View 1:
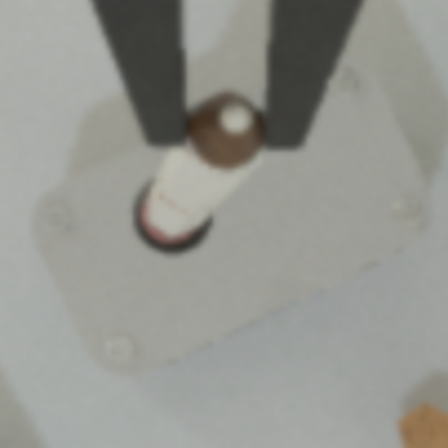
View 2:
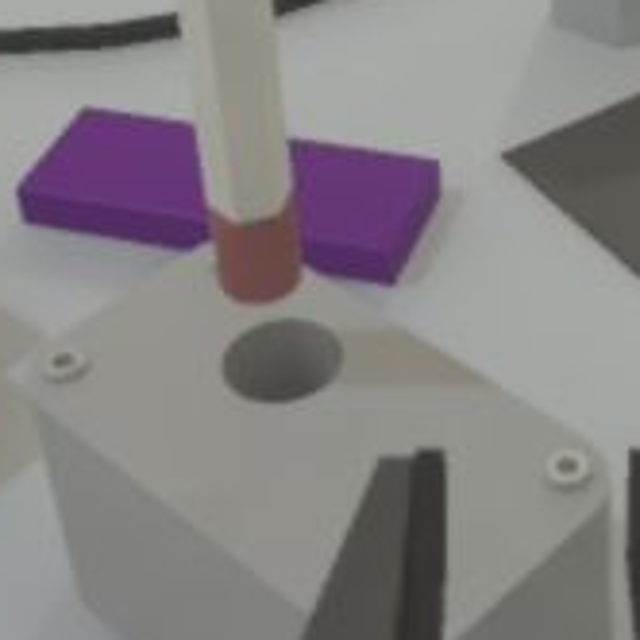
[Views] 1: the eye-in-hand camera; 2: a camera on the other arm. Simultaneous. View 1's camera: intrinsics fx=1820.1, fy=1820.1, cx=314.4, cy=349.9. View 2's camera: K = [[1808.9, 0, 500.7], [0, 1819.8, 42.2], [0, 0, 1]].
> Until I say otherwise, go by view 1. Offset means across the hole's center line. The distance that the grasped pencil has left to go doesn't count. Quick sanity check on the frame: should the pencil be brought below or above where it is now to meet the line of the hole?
Above
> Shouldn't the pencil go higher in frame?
Yes
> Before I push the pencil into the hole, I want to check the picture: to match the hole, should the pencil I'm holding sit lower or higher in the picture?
higher
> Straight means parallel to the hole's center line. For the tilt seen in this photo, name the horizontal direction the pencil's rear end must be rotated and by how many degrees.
Left, 5°
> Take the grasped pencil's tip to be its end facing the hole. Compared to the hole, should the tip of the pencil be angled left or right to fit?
Right.
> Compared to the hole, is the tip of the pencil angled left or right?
Left.
